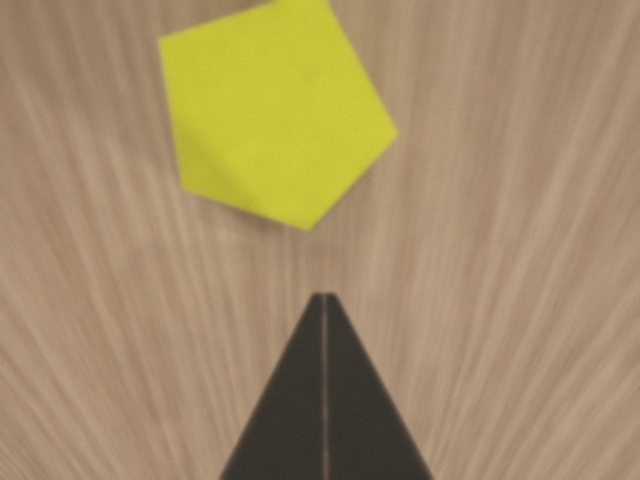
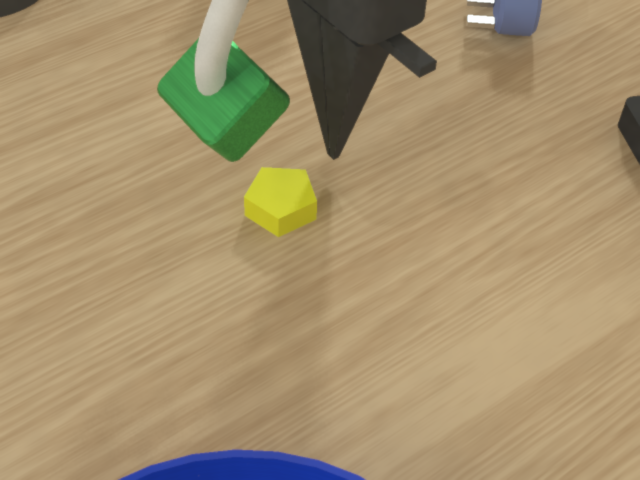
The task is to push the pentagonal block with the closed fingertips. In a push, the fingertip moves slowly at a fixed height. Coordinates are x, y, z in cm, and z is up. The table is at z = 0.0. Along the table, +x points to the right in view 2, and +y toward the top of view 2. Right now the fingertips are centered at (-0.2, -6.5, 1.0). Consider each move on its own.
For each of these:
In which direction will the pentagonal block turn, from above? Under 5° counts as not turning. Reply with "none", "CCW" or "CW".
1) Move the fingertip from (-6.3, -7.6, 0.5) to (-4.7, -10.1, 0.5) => CCW
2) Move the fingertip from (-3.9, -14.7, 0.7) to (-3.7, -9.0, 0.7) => CW
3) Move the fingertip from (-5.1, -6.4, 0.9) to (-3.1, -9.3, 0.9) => none
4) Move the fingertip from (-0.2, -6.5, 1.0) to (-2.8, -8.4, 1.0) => CCW
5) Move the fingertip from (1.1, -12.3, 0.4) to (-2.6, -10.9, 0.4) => CW
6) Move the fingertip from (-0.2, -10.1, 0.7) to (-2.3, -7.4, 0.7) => CCW
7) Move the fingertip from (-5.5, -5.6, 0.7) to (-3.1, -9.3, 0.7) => none
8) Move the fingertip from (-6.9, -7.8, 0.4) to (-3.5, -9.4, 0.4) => none
